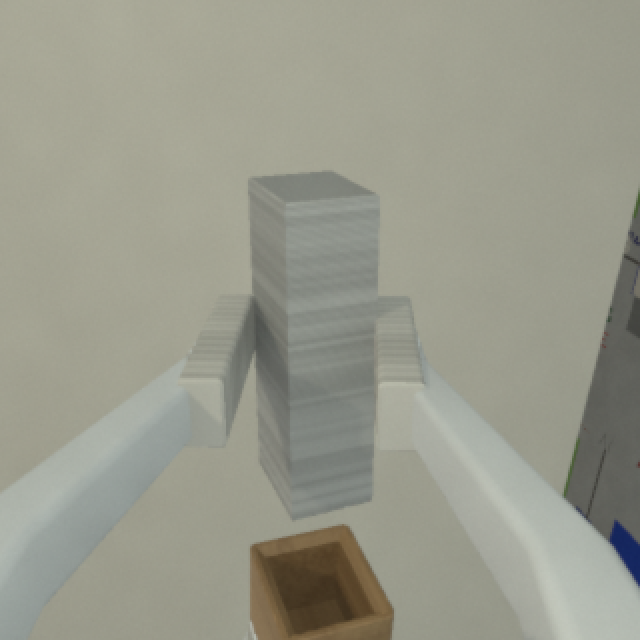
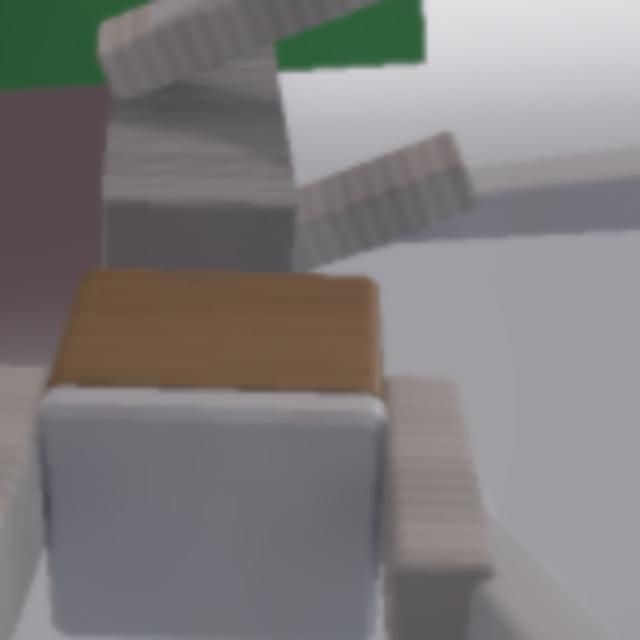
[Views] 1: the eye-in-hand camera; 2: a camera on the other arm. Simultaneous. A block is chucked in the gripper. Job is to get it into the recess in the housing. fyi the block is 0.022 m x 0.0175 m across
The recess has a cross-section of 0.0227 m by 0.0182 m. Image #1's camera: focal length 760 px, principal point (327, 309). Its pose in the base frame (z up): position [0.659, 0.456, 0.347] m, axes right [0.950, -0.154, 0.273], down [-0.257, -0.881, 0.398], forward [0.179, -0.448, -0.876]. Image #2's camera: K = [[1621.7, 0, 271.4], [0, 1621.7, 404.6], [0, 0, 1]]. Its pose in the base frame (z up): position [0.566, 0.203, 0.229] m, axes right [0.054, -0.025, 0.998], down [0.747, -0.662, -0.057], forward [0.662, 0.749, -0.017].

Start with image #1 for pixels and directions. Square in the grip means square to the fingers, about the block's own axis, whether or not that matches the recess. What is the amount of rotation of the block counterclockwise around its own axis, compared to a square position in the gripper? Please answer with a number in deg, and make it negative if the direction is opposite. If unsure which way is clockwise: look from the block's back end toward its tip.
24
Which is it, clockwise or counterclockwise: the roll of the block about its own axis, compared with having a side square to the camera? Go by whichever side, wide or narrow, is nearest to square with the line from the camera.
Counterclockwise
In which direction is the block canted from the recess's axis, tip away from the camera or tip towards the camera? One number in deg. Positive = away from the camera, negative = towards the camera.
-4
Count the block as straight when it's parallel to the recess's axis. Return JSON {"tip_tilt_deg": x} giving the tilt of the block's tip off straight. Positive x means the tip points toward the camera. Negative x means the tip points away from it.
{"tip_tilt_deg": 4}
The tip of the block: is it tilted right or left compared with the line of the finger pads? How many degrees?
0°
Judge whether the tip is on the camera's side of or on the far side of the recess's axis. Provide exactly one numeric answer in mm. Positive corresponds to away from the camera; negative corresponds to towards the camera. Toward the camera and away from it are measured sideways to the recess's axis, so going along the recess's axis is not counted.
4.3
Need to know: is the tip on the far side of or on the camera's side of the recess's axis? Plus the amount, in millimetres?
Far side, 4.3 mm
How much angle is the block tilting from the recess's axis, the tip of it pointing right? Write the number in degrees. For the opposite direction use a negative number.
2
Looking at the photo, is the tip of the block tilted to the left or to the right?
To the right.
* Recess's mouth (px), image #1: (318, 577)
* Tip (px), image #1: (313, 482)
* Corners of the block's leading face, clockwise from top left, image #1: (262, 465), (330, 449), (369, 501), (293, 520)
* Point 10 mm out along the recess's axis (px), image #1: (320, 543)
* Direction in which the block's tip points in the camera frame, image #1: [0.00, 0.93, 0.38]
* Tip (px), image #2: (199, 275)
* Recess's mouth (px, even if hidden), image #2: (229, 381)
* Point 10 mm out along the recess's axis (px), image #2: (234, 334)
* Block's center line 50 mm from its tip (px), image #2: (193, 112)
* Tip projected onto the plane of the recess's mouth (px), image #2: (182, 376)
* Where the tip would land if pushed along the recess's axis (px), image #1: (310, 562)
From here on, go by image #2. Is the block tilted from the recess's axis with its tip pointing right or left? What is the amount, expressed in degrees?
Right, 5°
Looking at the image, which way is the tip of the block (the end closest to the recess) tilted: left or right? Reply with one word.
right
